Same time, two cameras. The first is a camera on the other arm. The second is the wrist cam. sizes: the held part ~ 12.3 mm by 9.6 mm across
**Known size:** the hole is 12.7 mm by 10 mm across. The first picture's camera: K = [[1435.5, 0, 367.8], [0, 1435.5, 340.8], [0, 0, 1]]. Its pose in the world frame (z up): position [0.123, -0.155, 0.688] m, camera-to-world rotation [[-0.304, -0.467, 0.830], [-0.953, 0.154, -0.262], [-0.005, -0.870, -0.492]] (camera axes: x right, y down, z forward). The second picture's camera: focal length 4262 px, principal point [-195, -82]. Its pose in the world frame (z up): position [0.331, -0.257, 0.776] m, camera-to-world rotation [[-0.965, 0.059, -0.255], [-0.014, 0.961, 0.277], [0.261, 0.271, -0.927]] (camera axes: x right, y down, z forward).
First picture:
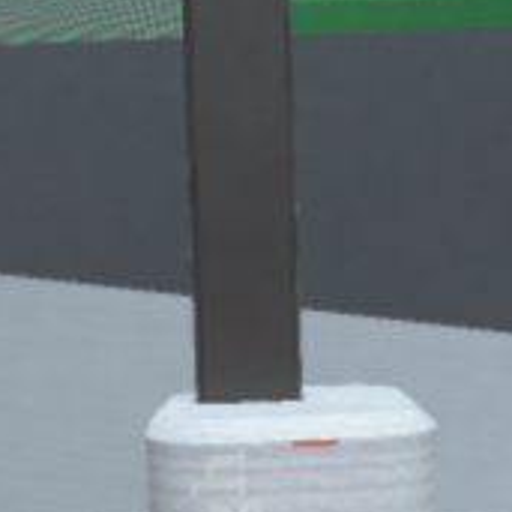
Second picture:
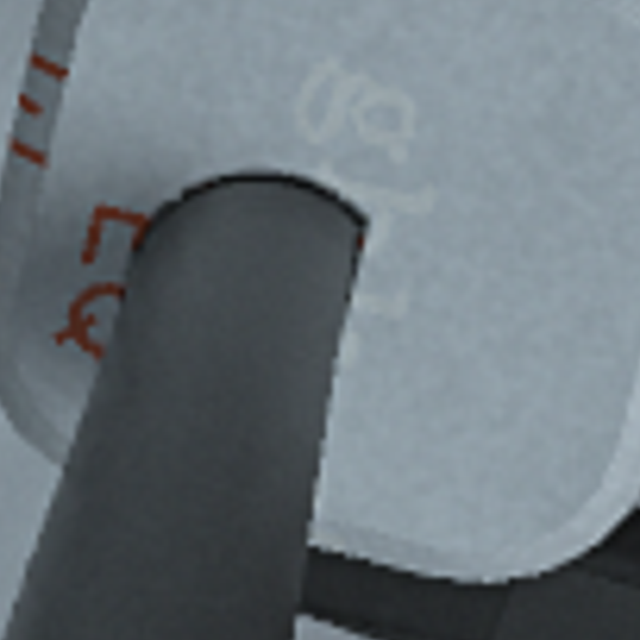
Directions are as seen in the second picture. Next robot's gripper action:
It's lined up and straight, so slide it straight in.
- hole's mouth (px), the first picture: [250, 399]
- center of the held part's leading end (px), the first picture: [249, 397]
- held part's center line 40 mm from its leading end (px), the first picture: [238, 45]
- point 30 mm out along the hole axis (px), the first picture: [242, 136]
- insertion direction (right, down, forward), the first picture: [0.03, 1.00, 0.07]
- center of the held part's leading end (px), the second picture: [258, 308]
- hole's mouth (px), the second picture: [261, 304]
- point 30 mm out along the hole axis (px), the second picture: [219, 492]
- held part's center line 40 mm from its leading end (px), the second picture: [197, 575]
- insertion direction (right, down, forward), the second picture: [0.16, -0.16, 0.97]
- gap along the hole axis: 0.0002 m
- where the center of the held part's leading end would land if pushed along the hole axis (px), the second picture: [259, 307]
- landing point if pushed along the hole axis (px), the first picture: [249, 399]
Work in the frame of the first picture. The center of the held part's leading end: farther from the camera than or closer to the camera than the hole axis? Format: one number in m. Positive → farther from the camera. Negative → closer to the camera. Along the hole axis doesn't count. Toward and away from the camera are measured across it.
0.0000
